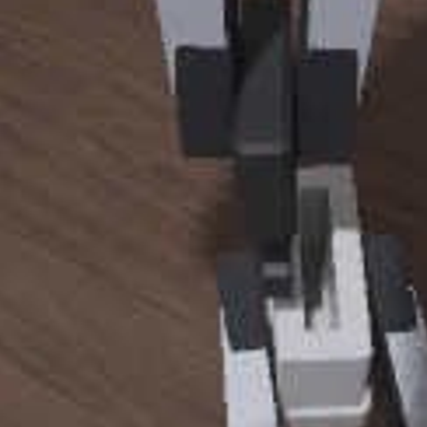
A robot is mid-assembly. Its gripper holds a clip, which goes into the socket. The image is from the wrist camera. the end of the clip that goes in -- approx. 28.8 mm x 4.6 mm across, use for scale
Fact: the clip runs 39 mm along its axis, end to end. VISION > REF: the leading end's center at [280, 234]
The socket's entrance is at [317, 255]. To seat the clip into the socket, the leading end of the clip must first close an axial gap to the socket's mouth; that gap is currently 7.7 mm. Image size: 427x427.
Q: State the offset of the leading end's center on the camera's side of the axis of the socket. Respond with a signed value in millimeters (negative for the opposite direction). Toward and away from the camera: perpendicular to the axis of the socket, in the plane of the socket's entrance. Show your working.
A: Leading end at [280, 234], socket at [317, 255]
Gap along the axis ≈ 7.7 mm
Pushed straight in, it lands at [280, 259]
Its miss has a component of 4.6 px toward the camera
Scale that way ≈ 4.83 px/mm
Offset = 4.6 / 4.83 = 1.0 mm
Answer: 1.0
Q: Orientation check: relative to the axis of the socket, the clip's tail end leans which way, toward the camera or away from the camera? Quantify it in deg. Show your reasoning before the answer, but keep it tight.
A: If it were straight, the clip would be seen about 34° from end-on
It's seen about 37° from end-on
Its tail end leans 37 - 34 = 3° away from the camera, so its leading end points toward the camera
Answer: away, 3°
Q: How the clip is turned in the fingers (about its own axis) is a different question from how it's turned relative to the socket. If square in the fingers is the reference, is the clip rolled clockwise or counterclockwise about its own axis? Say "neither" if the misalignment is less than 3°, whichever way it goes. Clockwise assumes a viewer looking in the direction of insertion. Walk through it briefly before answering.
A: Across its leading end, its midline runs from [266, 234] to [294, 234]
Square in the fingers, that would run from [266, 234] to [294, 234]
So it's rolled about 0°
Answer: neither
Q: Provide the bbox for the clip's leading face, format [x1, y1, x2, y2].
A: [265, 175, 294, 300]
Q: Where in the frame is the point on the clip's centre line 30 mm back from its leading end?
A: [268, 106]
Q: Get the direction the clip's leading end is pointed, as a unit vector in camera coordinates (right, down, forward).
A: [0.07, 0.65, 0.76]
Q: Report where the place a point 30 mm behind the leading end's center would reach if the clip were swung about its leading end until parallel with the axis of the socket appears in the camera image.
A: [279, 114]
